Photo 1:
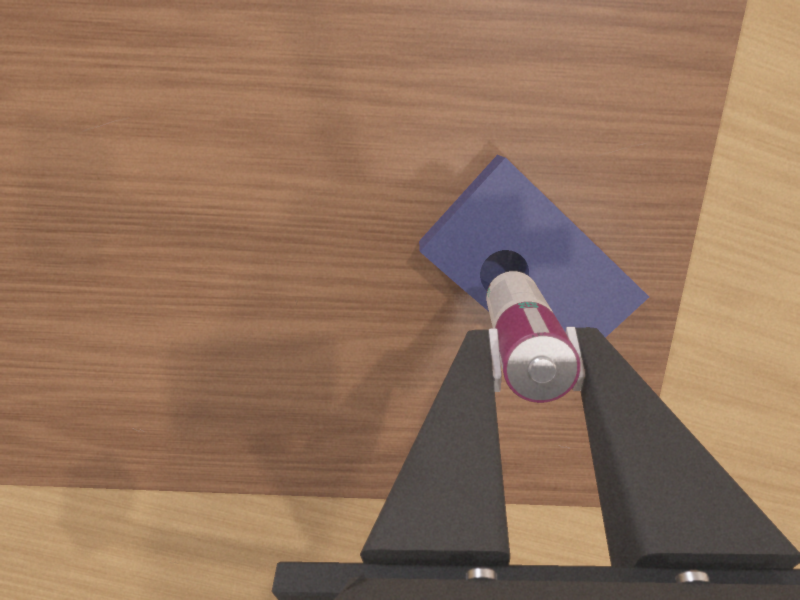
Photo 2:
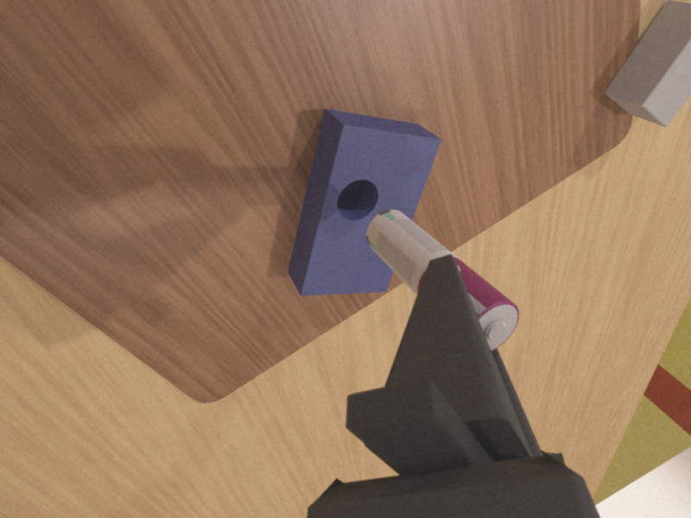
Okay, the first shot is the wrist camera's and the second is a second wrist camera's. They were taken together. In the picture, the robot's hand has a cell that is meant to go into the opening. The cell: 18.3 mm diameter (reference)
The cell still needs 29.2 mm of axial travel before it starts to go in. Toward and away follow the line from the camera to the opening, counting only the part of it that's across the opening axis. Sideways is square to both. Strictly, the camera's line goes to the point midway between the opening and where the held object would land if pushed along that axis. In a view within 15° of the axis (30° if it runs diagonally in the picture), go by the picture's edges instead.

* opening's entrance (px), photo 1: (504, 274)
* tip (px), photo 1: (512, 296)
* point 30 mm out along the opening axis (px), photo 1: (518, 296)
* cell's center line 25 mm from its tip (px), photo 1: (521, 317)
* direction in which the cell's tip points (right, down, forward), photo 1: [0.07, -0.28, 0.96]
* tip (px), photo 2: (386, 230)
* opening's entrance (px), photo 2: (358, 200)
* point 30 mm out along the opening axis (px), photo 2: (389, 235)
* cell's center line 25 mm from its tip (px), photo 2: (420, 261)
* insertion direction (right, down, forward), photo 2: [-0.41, -0.55, 0.72]
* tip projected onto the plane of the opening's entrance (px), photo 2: (356, 197)
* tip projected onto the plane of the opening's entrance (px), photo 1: (499, 274)
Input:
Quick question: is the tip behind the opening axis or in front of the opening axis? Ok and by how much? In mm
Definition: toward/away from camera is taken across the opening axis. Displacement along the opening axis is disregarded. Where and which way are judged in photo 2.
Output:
in front, 2.1 mm
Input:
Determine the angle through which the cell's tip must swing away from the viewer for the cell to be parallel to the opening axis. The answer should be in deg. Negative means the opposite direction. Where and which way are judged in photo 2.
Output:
-4
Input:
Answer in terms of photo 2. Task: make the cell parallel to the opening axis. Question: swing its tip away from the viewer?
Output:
no
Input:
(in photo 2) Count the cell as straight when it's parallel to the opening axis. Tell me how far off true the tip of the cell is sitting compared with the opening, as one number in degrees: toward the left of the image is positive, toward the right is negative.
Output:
3°
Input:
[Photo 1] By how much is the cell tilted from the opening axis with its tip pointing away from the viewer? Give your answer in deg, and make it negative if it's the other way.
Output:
4
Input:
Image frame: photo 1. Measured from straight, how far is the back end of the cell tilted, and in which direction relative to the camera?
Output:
4°, toward the camera
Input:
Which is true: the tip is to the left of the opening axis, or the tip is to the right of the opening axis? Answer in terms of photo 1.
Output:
left
